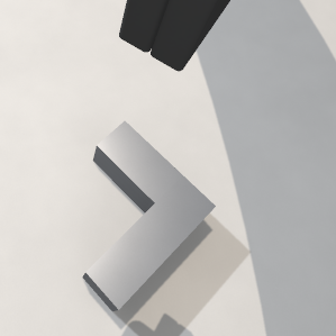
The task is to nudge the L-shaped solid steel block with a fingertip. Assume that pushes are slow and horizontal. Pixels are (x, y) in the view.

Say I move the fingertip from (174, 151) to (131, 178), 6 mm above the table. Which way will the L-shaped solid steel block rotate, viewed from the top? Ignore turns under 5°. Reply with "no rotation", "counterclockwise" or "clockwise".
counterclockwise

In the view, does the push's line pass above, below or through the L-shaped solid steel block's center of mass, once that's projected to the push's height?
Above it

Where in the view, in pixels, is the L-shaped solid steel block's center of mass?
(143, 212)
